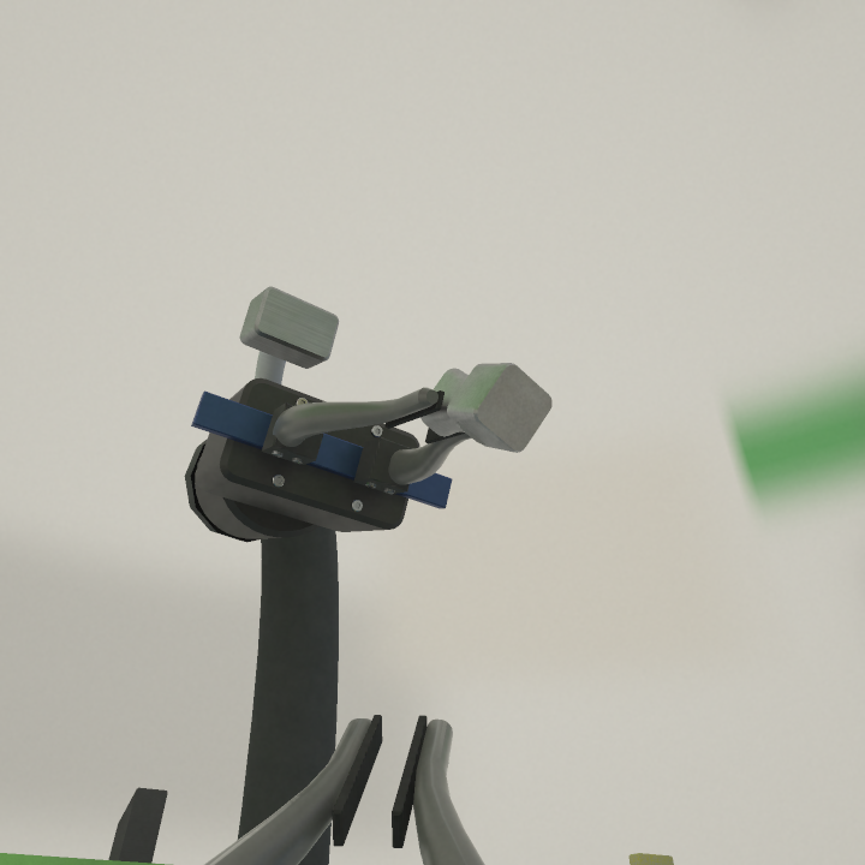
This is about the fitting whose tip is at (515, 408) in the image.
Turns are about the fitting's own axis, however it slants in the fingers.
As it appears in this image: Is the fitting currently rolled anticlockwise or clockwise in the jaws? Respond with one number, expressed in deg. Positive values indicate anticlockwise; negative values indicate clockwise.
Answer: -17
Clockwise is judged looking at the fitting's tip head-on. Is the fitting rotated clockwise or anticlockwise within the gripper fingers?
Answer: Clockwise
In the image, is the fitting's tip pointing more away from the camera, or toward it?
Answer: Toward
